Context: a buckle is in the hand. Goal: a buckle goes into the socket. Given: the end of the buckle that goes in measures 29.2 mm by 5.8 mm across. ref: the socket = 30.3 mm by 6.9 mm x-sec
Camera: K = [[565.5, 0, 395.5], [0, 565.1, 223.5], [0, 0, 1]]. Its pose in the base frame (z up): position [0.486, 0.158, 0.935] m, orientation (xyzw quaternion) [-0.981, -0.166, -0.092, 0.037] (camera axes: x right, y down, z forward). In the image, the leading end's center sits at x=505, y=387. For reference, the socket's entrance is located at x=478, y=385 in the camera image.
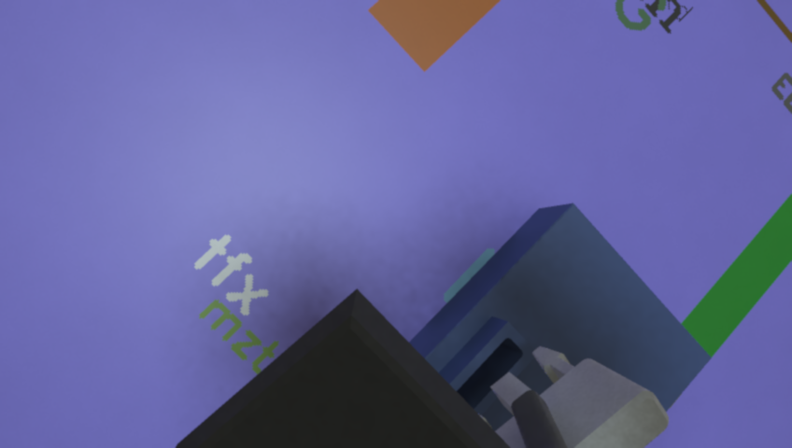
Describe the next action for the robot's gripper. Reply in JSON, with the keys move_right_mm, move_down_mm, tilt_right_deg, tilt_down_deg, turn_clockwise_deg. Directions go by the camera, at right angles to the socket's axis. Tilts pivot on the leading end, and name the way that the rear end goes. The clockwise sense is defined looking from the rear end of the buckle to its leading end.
{"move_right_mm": -1.9, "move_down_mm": 2.7, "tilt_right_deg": 0, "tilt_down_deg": -6, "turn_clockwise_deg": -7}
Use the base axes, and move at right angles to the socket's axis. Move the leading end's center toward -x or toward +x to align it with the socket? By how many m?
0.001 m -x
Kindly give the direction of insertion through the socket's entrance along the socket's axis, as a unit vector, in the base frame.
[0.00, 0.00, -1.00]
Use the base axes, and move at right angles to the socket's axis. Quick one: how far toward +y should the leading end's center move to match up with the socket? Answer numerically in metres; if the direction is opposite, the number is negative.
-0.003
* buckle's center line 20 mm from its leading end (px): x=541, y=420
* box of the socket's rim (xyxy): [430, 335, 524, 437]
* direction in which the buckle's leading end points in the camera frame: [-0.19, -0.05, 0.98]
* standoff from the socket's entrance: 0.014 m
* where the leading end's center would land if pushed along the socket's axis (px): x=485, y=375
